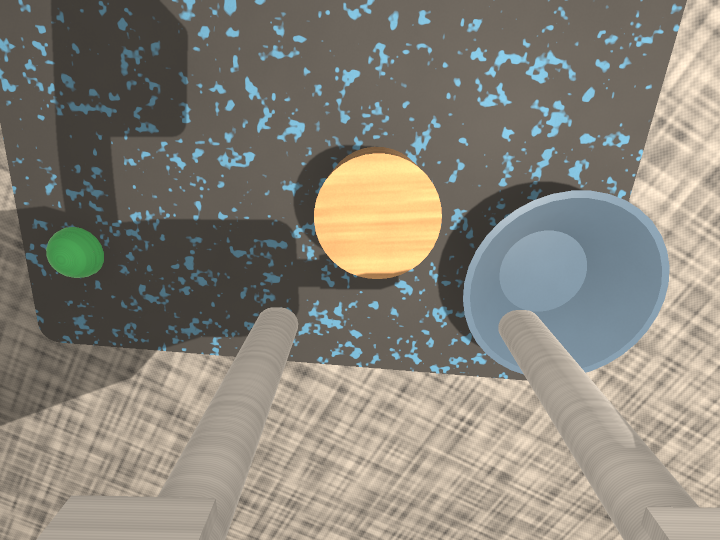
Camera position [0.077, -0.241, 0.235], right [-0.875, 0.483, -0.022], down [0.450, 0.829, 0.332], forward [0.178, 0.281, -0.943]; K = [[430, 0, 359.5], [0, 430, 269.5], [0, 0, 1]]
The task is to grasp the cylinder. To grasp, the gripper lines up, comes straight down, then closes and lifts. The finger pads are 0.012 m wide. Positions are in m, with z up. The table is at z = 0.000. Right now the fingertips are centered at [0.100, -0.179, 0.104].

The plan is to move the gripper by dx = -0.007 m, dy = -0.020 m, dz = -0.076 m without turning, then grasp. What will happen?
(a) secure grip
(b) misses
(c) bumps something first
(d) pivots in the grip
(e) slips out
a

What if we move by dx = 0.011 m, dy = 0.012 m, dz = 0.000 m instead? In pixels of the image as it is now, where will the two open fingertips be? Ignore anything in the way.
[288, 364] and [481, 367]

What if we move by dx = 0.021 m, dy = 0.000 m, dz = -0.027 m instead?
[264, 315] and [430, 317]
